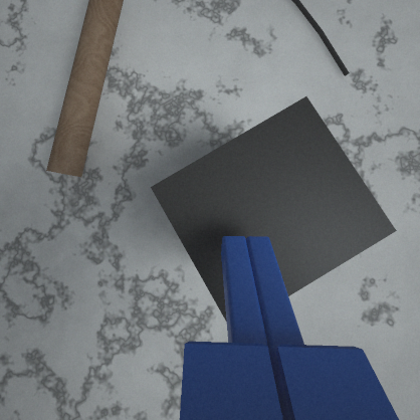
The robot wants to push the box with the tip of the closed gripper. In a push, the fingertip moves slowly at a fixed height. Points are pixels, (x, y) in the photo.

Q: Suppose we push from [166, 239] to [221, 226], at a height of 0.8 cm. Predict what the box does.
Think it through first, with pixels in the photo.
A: In the photo, it goes mostly right.
The center of mass is at [248, 205]. Projected to the push's height, it's at [238, 203].
The push's line passes below the center of mass.
Pushing right, below the center of mass, turns it counterclockwise.
Answer: It slides, and turns counterclockwise by about 15° (seen from above).
